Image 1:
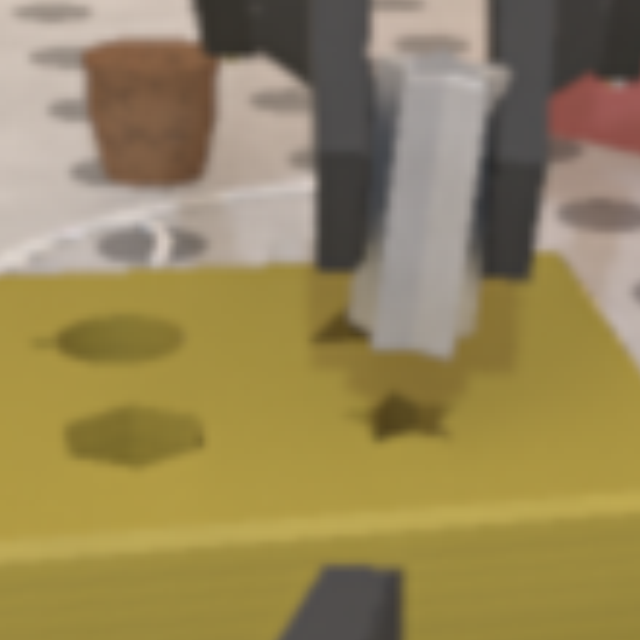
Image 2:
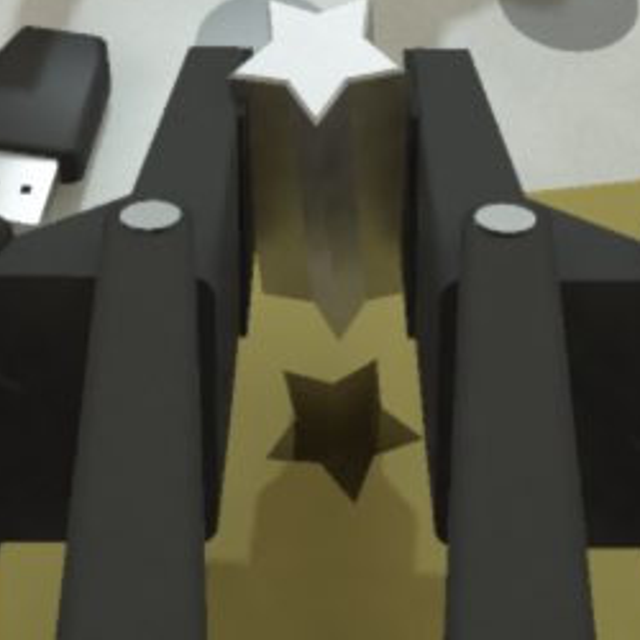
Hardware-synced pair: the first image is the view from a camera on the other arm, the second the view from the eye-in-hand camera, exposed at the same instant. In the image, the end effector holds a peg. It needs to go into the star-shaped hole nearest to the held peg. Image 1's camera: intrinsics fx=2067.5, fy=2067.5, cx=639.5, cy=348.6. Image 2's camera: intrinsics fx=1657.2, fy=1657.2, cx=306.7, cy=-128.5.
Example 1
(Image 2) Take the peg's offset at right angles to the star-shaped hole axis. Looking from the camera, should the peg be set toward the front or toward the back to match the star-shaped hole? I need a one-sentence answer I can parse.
It should be set toward the front.
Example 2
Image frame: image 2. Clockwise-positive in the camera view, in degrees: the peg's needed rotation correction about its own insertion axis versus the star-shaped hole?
-10°
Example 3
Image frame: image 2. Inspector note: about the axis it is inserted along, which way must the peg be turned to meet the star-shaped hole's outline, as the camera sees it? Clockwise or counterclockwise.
counterclockwise
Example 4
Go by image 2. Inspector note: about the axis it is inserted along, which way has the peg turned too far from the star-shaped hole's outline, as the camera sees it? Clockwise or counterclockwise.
clockwise
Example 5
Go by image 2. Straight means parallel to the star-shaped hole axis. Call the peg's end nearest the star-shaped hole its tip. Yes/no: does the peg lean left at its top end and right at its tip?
yes
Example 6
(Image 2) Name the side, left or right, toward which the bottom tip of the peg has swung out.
right
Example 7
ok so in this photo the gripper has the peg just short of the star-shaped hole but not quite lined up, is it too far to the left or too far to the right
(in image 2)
too far to the left
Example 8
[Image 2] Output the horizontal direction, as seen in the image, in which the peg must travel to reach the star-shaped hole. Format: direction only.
right
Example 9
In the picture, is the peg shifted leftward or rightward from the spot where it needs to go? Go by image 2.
It's shifted leftward.
